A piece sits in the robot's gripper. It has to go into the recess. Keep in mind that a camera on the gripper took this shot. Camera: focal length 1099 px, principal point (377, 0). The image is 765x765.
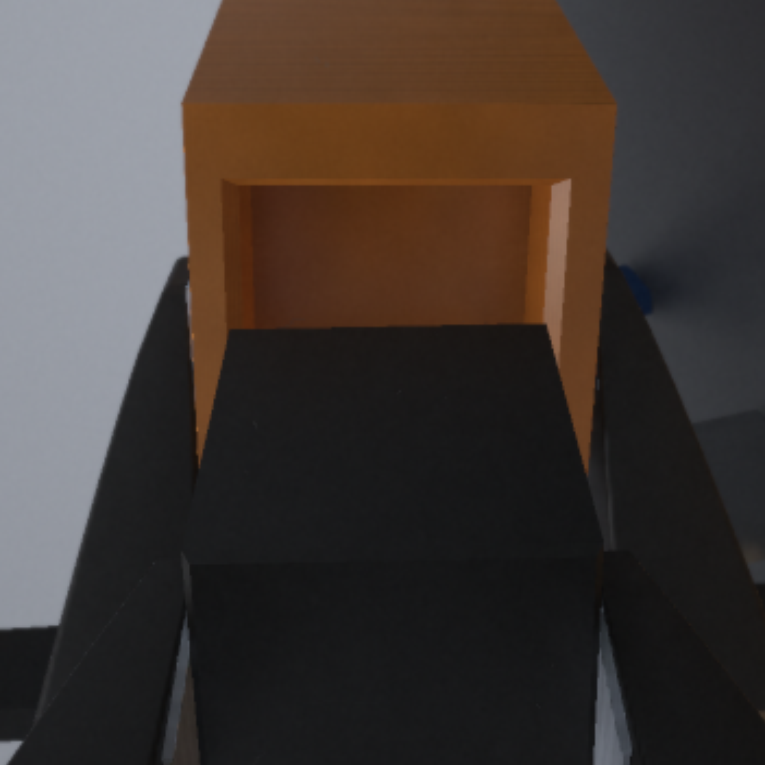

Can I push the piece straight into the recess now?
Yes. It's lined up and straight, so guide it straight in.
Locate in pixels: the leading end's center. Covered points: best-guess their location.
(390, 454)
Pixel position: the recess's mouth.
(394, 330)
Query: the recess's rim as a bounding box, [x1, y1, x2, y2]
[237, 192, 554, 457]
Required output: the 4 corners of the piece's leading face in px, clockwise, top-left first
(237, 331), (538, 325), (532, 568), (253, 574)
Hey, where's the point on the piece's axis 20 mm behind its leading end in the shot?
(393, 597)
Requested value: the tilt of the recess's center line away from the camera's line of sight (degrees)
34°
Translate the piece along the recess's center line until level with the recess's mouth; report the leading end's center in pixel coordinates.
(385, 340)
